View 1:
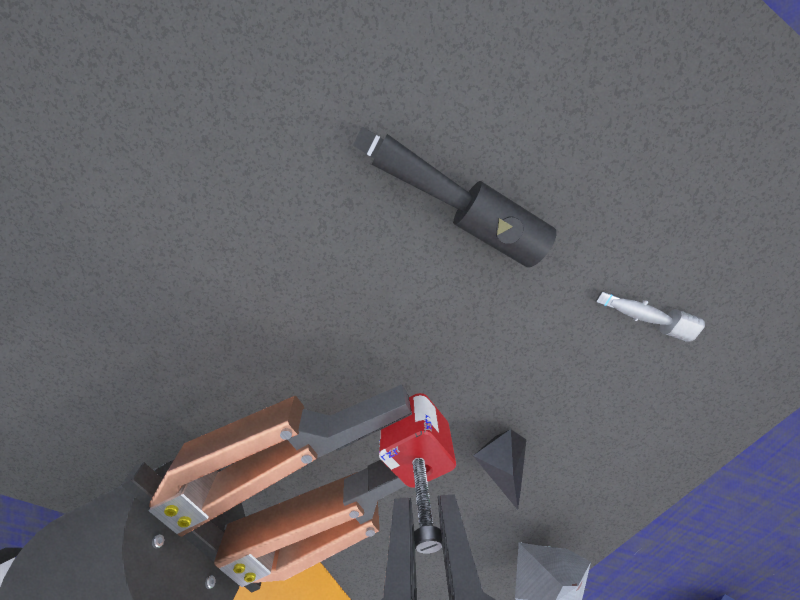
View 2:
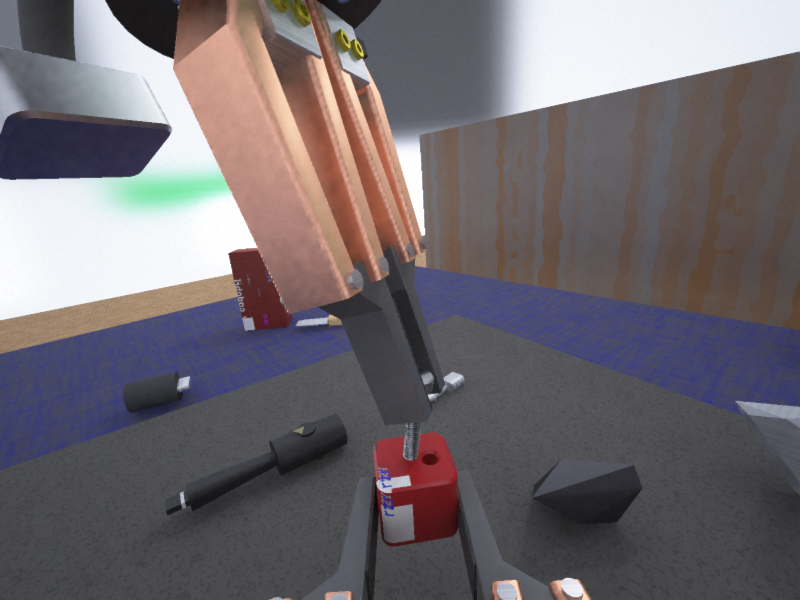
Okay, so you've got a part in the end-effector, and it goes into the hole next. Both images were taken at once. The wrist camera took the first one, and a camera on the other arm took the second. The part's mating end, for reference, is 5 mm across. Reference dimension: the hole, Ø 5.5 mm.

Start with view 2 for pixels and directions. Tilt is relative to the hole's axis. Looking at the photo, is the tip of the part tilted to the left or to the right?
To the left.
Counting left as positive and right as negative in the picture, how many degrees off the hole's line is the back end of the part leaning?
-7.6°
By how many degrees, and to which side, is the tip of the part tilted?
7.6° to the left
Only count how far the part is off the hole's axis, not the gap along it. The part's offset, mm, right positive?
-6.6 mm
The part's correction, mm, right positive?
6.6 mm
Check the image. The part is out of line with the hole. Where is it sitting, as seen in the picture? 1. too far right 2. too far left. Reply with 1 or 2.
2
